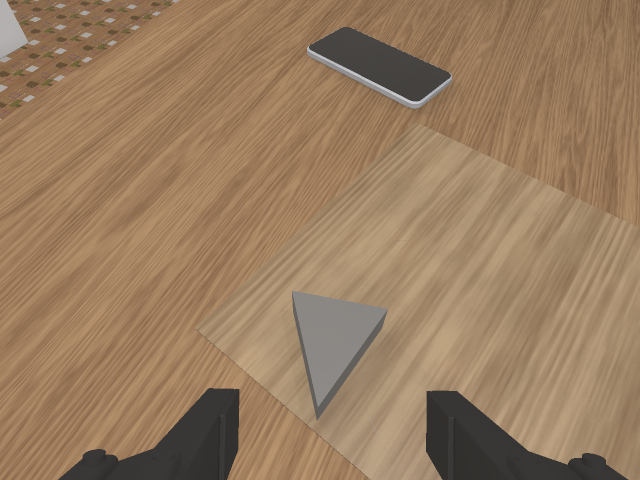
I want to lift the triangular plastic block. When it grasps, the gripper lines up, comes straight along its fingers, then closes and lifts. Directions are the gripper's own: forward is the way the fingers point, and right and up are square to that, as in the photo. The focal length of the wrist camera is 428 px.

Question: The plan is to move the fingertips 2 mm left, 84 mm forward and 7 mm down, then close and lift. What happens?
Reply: It slips out of the fingers as they lift.

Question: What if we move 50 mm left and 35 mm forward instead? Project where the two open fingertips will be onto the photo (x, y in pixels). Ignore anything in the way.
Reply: (136, 387) and (290, 389)

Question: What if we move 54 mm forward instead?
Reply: (258, 376) and (396, 377)

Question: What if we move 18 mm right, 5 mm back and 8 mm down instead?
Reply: (289, 450) and (482, 452)

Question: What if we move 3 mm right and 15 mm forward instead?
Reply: (252, 404) and (422, 406)

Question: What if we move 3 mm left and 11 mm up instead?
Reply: (232, 386) and (419, 388)

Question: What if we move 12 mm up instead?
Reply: (239, 385) and (426, 387)

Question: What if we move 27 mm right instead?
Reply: (316, 420) and (502, 421)
